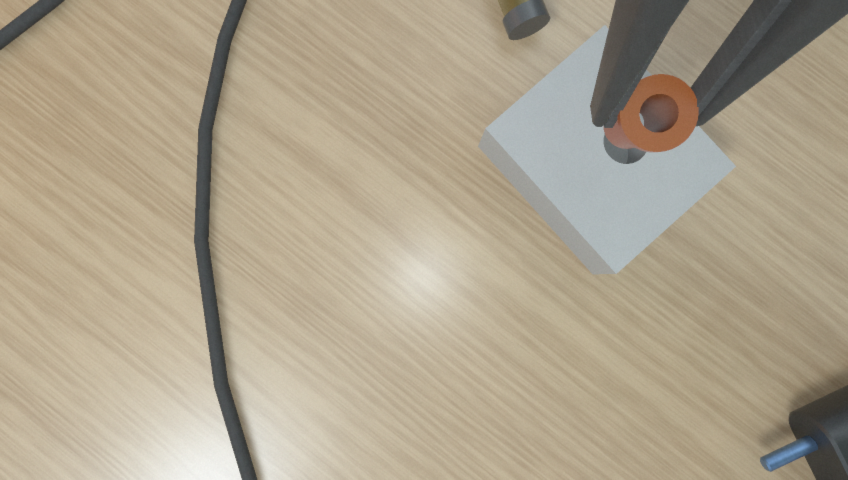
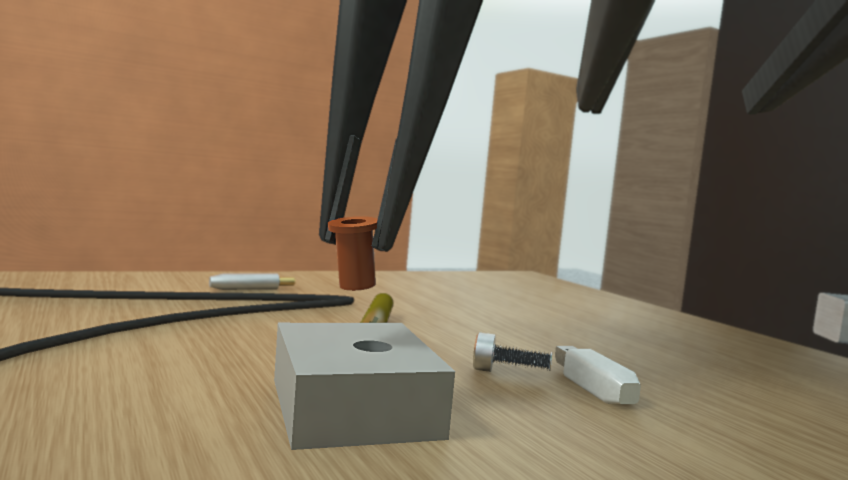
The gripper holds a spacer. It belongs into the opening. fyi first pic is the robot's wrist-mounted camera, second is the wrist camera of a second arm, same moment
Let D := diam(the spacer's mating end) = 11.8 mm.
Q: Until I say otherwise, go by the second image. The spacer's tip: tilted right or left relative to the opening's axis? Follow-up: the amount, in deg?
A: 8° right
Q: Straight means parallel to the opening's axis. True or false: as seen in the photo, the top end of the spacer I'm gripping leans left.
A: True
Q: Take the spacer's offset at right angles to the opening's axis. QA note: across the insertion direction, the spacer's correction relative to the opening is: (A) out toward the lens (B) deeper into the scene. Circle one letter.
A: A
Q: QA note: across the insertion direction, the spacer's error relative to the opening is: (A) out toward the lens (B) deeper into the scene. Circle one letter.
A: B
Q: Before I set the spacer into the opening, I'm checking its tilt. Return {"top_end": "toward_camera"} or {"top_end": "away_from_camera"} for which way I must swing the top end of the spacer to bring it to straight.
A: {"top_end": "away_from_camera"}
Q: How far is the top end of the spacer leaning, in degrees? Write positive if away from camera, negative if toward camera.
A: -7°
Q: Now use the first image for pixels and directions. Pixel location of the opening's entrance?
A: [626, 141]
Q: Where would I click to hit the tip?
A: [627, 124]
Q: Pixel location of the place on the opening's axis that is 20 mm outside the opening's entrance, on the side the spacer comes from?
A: [656, 121]
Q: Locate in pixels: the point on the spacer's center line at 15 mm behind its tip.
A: [649, 116]
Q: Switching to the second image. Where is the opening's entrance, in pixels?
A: [372, 346]
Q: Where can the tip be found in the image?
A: [357, 284]
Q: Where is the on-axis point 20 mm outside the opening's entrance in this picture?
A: [377, 285]
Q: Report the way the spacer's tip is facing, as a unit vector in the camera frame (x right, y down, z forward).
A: [0.04, 0.97, 0.23]
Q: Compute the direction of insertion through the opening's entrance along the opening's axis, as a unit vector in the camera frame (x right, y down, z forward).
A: [-0.09, 0.99, 0.10]
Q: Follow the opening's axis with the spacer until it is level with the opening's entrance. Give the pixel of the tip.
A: [353, 342]
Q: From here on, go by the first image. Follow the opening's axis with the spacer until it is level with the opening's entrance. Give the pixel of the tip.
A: [602, 143]
